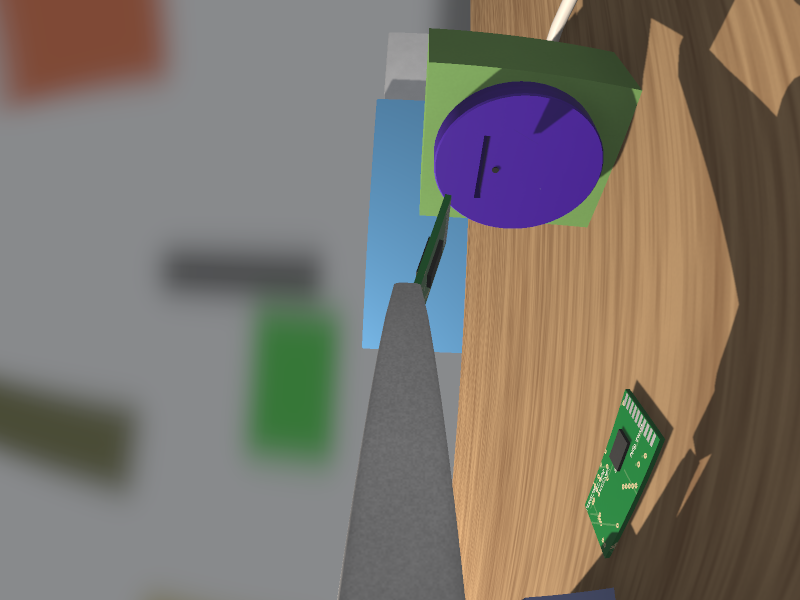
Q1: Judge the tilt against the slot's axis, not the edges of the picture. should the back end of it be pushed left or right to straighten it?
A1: right
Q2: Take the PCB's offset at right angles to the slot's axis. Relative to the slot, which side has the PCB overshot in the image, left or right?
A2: Left
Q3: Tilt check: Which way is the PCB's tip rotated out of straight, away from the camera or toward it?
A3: The tip is rotated 9.6° toward the camera.
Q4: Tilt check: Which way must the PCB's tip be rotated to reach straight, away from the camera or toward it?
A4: The tip must be rotated 9.6° away from the camera.
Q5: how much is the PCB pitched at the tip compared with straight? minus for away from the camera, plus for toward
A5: +9.6°
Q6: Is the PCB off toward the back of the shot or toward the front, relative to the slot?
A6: Toward the back
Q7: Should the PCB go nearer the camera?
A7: Yes
